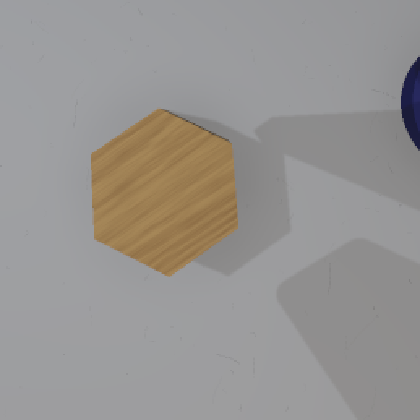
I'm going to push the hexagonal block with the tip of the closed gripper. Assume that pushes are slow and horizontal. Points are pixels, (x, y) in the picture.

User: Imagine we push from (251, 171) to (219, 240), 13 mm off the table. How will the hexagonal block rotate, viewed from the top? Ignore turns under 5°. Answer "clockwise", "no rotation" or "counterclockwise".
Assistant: clockwise
